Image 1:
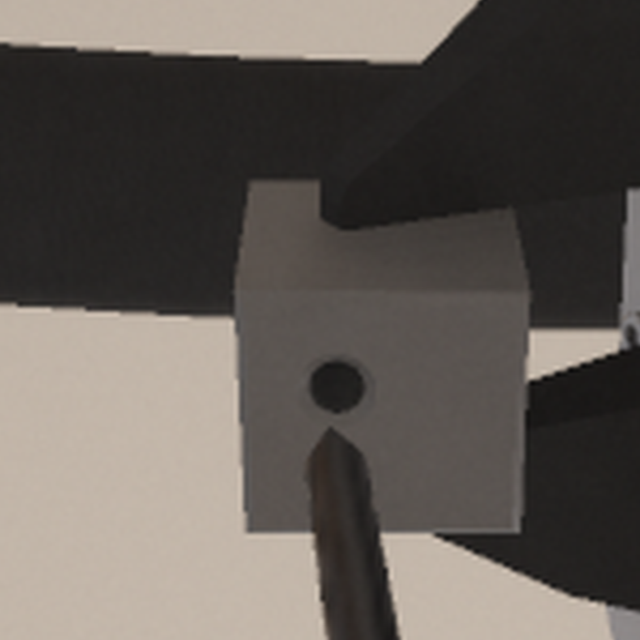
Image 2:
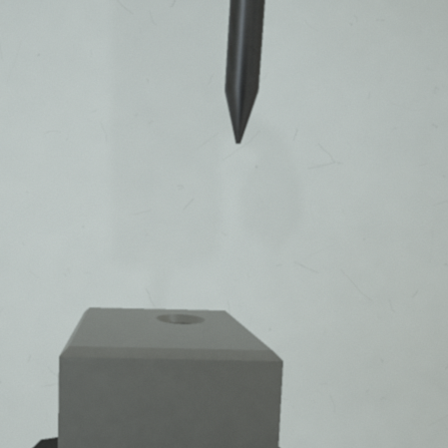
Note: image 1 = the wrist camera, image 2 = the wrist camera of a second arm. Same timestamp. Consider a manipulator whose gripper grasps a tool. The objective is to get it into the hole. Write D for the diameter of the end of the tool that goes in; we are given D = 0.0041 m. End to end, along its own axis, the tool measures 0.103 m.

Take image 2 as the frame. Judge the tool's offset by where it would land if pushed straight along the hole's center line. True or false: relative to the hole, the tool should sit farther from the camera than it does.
False

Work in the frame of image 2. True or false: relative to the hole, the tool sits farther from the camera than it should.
True

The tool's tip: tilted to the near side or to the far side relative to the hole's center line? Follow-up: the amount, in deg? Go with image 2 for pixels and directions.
4° to the far side

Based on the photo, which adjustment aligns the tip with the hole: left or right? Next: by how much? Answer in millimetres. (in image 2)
6 mm left

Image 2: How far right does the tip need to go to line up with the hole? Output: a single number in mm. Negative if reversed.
-6

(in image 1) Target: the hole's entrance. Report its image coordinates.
(336, 391)

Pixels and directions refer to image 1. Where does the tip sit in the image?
(330, 431)

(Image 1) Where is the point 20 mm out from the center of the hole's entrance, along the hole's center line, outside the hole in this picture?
(334, 504)

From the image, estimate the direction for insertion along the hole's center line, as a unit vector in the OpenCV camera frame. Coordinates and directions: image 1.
[-0.05, -0.55, 0.83]

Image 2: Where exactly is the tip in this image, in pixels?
(238, 143)

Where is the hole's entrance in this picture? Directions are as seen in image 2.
(180, 318)

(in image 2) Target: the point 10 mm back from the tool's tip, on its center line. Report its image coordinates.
(243, 56)

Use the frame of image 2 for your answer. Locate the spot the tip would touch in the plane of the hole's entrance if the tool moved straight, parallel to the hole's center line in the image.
(230, 319)

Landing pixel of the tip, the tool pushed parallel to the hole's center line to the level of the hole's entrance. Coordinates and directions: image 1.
(333, 314)
